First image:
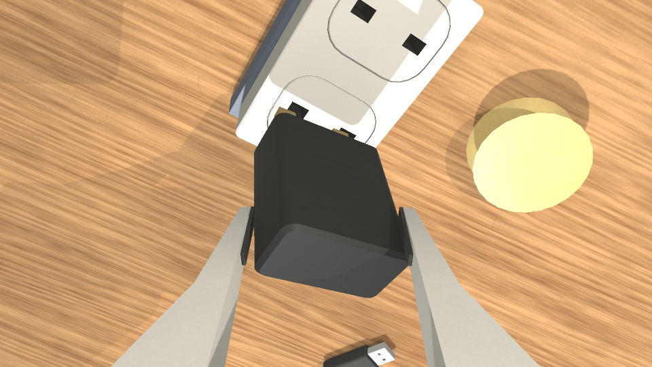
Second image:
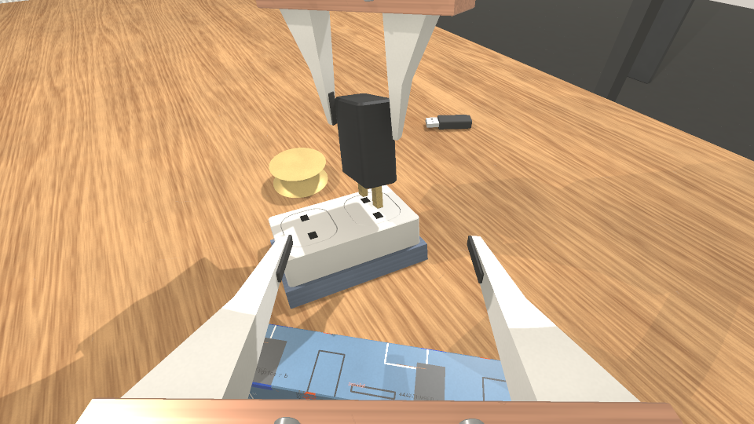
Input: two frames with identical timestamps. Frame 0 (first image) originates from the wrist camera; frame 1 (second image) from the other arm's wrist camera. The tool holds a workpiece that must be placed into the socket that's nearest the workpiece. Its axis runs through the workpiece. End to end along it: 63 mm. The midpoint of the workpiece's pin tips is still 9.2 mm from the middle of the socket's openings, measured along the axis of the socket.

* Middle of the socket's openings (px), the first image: [322, 123]
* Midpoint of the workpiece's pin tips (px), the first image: [312, 123]
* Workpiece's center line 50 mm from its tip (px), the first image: [329, 229]
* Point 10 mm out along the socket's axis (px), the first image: [323, 137]
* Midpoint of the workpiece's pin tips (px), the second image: [370, 200]
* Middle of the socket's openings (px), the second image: [371, 207]
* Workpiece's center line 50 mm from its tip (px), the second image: [364, 121]
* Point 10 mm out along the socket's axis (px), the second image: [369, 194]
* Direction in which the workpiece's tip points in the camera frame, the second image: [0.07, 0.90, 0.42]
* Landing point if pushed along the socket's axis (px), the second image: [371, 212]
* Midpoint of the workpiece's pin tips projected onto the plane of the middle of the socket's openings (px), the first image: [311, 111]

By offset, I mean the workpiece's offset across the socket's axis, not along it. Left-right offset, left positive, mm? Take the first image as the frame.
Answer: 3.7 mm

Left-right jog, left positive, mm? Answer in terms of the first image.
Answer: -3.7 mm

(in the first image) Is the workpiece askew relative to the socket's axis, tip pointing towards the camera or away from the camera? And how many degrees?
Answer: Towards, 7°

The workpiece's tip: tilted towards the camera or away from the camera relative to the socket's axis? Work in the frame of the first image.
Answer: Towards

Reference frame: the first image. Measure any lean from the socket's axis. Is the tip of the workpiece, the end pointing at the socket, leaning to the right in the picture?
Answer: No

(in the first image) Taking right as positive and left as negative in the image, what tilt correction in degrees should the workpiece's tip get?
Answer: 3°

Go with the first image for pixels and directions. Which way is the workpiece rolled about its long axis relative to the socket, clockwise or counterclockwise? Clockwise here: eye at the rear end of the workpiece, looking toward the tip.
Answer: Counterclockwise

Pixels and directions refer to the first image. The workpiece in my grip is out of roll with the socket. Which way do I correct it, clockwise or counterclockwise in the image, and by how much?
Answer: Clockwise, by 3°.

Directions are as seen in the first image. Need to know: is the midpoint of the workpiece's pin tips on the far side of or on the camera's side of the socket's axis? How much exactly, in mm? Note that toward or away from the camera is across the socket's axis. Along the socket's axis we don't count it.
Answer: Camera's side, 5.7 mm

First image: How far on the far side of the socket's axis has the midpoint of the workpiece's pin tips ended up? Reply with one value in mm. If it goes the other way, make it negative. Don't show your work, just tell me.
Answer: -5.7

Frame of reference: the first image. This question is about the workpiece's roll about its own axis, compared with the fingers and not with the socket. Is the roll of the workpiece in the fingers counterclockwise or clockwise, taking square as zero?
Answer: Clockwise
